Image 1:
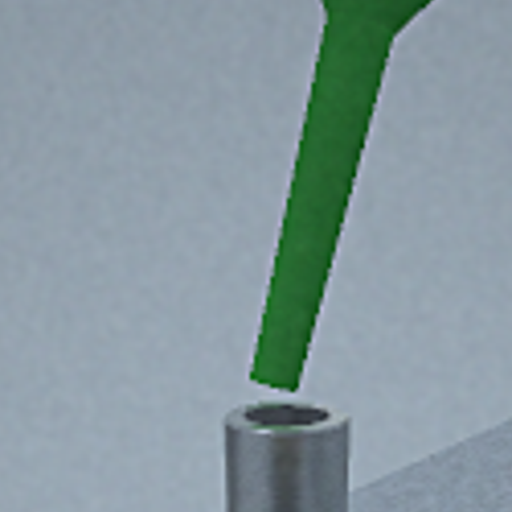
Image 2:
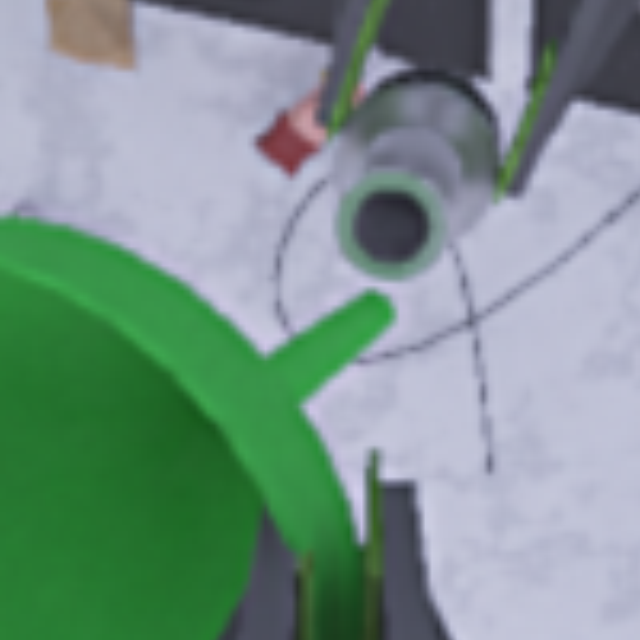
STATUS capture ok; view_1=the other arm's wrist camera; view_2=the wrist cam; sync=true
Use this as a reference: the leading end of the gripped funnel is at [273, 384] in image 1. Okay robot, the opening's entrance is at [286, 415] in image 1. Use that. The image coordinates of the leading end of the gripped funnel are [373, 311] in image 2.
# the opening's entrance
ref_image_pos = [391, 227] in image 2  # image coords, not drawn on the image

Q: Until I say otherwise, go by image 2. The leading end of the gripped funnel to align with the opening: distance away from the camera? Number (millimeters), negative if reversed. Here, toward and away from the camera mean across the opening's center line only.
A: -11.7

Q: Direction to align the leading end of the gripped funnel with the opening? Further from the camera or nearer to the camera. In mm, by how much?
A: Nearer, 11.7 mm

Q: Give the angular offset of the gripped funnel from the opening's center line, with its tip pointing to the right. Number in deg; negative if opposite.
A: 14.3

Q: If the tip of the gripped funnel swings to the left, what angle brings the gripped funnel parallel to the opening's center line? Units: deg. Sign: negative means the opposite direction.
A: 14.3

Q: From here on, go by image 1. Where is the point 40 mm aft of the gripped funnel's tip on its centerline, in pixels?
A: [354, 49]

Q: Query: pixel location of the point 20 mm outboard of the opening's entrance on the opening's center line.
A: [286, 240]

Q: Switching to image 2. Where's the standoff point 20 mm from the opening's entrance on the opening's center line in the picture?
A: [374, 267]

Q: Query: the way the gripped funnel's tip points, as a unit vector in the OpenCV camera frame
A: [0.40, -0.36, 0.84]

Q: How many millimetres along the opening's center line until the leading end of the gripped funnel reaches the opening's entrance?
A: 1.4 mm

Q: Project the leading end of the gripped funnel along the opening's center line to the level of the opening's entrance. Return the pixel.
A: [375, 308]

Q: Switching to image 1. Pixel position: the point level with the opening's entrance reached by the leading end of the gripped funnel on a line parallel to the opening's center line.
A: [273, 395]

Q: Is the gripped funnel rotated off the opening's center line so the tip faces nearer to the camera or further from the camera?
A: Nearer

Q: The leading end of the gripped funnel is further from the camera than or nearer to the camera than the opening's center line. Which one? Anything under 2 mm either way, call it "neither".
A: Further
